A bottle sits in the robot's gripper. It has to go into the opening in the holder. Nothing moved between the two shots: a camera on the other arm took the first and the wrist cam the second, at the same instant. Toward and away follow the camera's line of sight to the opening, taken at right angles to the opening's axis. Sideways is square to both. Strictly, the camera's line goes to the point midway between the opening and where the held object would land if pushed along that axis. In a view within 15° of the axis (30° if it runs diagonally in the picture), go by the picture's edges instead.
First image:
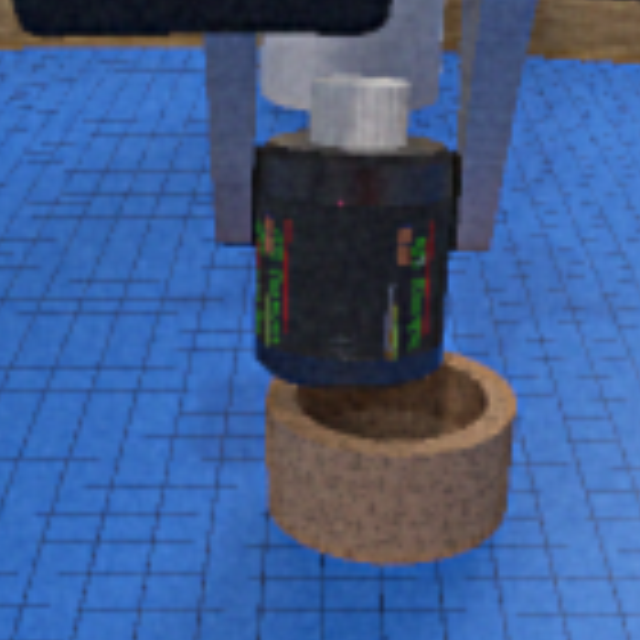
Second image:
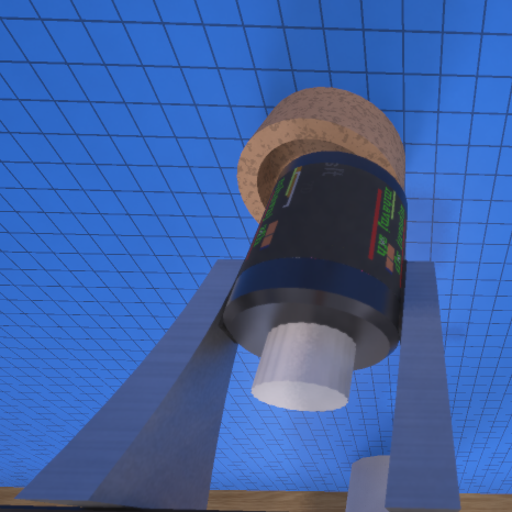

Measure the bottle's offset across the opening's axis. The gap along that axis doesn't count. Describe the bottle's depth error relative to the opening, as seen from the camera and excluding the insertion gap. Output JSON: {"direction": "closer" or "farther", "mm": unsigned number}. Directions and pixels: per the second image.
{"direction": "closer", "mm": 8.7}

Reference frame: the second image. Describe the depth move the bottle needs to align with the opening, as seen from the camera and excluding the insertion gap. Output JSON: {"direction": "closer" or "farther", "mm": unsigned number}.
{"direction": "farther", "mm": 8.7}

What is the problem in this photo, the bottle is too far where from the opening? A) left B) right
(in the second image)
B

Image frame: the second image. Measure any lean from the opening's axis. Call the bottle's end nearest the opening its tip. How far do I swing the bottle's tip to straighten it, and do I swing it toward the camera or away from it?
8°, away from the camera

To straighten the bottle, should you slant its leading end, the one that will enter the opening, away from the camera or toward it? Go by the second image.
away

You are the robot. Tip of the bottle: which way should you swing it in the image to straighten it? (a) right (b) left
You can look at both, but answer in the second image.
a

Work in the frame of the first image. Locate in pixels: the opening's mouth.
[391, 395]

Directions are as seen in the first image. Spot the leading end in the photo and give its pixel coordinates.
[347, 365]

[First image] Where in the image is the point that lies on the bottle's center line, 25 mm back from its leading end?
[352, 245]

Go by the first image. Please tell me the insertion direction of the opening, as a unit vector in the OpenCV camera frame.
[-0.08, 0.83, 0.55]

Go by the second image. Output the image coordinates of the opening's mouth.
[322, 198]

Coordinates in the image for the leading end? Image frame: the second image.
[344, 201]

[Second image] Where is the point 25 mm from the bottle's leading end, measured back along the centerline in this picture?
[329, 268]

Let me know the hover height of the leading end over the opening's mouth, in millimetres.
9.4

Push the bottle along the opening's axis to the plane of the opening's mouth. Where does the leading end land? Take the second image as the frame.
[349, 184]

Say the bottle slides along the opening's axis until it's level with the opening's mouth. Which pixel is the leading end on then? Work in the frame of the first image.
[346, 406]
